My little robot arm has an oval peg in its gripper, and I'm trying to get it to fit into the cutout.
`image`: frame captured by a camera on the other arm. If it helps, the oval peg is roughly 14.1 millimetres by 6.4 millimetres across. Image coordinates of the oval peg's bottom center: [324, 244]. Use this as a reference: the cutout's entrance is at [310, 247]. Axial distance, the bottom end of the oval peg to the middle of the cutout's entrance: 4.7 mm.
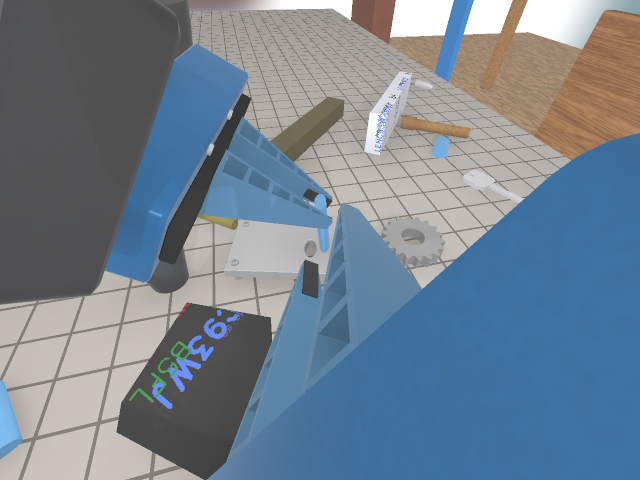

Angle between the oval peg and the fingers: 55°
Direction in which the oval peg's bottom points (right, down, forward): [0.09, 0.71, 0.70]
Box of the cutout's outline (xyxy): [305, 239, 316, 256]
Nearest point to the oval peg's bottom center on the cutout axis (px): [310, 242]
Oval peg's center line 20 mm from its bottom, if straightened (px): [325, 219]

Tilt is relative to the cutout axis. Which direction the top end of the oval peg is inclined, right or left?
It is inclined to the left.

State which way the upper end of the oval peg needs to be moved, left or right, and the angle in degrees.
Right, 6 degrees

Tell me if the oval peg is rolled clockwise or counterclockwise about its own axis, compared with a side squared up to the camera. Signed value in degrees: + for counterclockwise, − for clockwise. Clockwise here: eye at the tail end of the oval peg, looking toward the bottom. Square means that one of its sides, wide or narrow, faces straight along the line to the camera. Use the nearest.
-5
